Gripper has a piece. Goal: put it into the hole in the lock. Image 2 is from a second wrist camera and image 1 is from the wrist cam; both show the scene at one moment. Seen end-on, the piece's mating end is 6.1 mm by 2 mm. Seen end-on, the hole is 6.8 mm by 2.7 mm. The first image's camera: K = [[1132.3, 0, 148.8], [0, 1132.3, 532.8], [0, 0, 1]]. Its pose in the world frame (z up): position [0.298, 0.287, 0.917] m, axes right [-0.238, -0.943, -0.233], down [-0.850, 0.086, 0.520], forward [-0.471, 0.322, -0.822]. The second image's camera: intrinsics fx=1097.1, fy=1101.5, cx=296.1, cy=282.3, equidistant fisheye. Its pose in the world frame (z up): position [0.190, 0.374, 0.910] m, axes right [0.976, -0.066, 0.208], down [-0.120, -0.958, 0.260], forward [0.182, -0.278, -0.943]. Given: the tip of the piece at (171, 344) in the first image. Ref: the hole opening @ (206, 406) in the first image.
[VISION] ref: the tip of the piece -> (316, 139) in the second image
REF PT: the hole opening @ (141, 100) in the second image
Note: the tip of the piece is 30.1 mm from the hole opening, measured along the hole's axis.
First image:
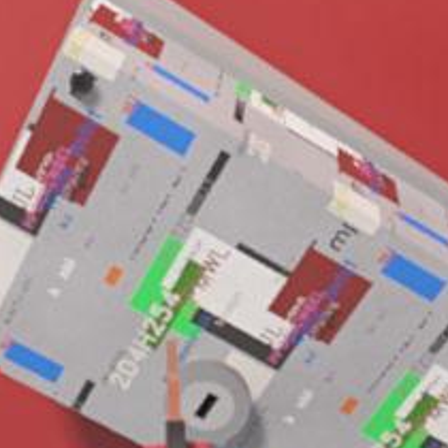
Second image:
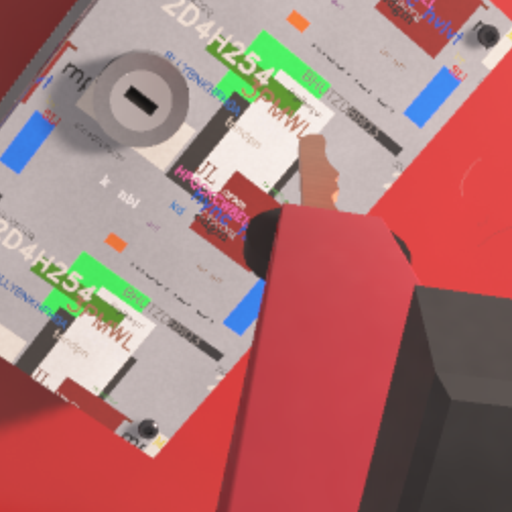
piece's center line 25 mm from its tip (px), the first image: (175, 424)
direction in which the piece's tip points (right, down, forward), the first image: [-0.01, -0.65, 0.76]
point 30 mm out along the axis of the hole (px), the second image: (137, 138)
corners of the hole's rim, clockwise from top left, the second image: (131, 84), (159, 106), (150, 116), (122, 95)
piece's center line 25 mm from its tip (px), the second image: (321, 197)
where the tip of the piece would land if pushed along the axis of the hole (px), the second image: (295, 101)
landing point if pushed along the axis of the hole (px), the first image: (185, 276)
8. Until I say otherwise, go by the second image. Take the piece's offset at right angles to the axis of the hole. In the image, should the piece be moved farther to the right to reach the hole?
No
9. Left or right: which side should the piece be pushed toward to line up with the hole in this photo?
left
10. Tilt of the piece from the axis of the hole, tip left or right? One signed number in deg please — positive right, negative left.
5.7
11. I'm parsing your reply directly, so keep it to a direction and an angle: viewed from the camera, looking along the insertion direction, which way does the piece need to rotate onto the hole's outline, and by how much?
clockwise 31.2°
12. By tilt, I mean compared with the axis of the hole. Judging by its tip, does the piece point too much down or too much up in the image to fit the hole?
up
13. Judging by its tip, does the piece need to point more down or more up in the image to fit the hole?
down
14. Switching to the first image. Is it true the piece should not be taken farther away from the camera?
No
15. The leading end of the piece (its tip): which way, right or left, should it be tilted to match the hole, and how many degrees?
Right, 7.4°
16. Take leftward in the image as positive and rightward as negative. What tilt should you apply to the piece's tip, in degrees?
-7.4°
